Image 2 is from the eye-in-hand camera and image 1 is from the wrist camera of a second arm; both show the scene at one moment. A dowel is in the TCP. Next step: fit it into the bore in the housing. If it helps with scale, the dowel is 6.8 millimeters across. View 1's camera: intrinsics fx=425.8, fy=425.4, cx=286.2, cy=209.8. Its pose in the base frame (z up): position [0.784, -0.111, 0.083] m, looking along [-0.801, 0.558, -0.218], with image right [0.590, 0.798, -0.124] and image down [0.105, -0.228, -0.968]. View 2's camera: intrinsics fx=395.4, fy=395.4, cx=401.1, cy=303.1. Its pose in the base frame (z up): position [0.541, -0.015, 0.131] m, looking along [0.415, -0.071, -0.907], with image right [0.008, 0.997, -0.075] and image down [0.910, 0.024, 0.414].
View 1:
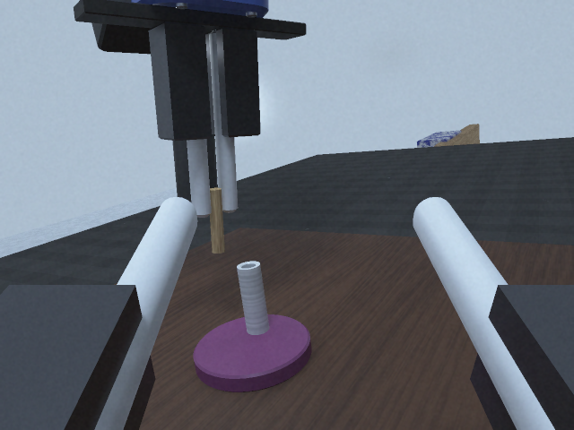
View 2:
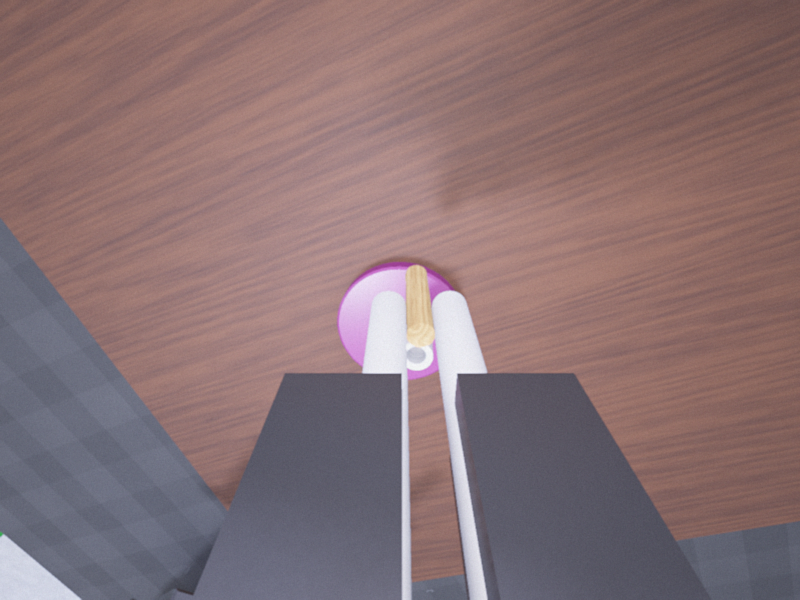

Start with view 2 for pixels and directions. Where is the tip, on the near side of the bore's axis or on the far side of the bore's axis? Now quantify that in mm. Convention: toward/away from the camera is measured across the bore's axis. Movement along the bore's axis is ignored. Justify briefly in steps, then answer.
View 2: tip at [416, 275], bore at [416, 356]
View 1: tip at [218, 251], bore at [248, 265]
Let g be the gap along the axis, d the offset away from view 2's camera, and s the offset to the right in view 2
s ≈ -2.5 mm
In view 2 it looks -24.7 mm out along the axis: 0.53 g + 0.85 d + 0.01 s = -24.7
In view 1 it looks 9.8 mm out along the axis: 0.94 g - 0.3 d + 0.13 s = 9.8
Solving: g = 1.3 mm, d = -29.8 mm
=> 29.8 mm to the near side

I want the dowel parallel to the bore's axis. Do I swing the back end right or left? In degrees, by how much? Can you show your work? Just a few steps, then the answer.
Tip at [416, 275]
30 mm back along its center line: [420, 326]
If it were straight, that would be at [410, 319]
The difference has a component of 9.8 px right
At about 4.16 px/mm, that's 9.8 / 4.16 = 2.4 mm
Its back end leans asin(2.4 / 30) = 5° that way, so its tip points left
=> 5° left

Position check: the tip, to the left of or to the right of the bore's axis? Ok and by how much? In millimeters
2.5 mm left

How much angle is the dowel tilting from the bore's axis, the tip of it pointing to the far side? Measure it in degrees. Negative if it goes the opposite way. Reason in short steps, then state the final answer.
Tip at [416, 275]
30 mm back along its center line: [420, 326]
If it were straight, that would be at [410, 319]
The difference has a component of 7.0 px to the far side
At about 3.69 px/mm, that's 7.0 / 3.69 = 1.9 mm
Its back end leans asin(1.9 / 30) = 4° that way, so its tip points to the near side
=> -4

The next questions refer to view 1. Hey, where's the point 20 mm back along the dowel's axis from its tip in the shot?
[216, 215]

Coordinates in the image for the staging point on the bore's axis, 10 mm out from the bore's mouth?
[245, 245]

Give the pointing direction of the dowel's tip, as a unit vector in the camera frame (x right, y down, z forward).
[0.02, 0.97, 0.23]

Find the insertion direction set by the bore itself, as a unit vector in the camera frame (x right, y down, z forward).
[0.12, 0.97, 0.22]

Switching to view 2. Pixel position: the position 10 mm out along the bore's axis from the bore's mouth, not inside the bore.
[414, 372]

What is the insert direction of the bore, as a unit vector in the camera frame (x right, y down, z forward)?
[0.07, -0.41, 0.91]

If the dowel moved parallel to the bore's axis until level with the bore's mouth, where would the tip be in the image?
[416, 273]

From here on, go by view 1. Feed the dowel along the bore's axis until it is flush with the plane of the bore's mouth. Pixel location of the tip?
[218, 253]
